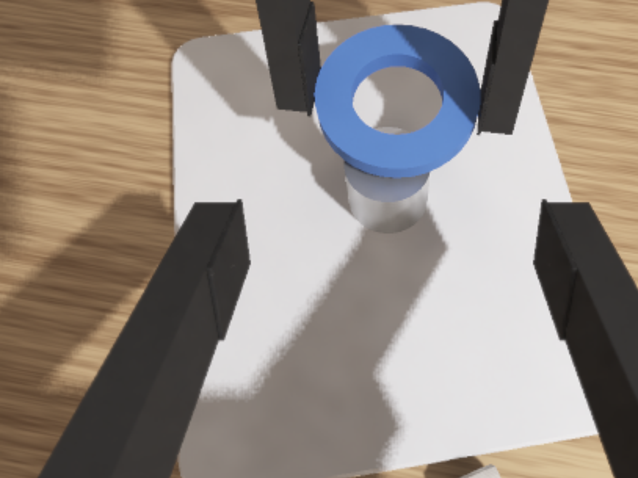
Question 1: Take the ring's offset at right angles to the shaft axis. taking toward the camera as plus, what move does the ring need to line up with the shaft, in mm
+18 mm
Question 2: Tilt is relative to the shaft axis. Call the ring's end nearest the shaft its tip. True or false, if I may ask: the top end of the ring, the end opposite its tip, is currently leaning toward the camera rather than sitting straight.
True
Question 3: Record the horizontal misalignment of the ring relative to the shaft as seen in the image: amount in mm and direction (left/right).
3 mm right
